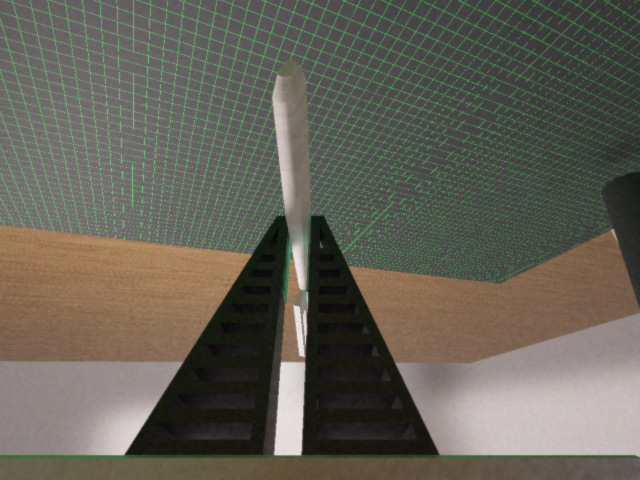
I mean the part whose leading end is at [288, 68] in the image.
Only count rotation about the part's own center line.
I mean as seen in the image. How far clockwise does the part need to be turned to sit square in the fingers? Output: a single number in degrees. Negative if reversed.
-13
